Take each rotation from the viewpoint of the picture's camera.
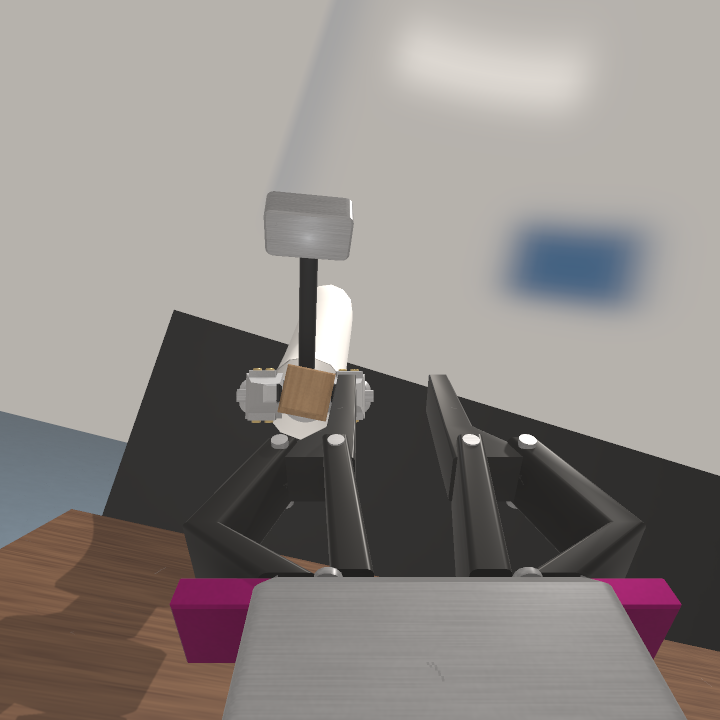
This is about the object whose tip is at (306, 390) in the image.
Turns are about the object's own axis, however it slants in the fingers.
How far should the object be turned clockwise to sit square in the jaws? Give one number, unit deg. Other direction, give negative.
-11
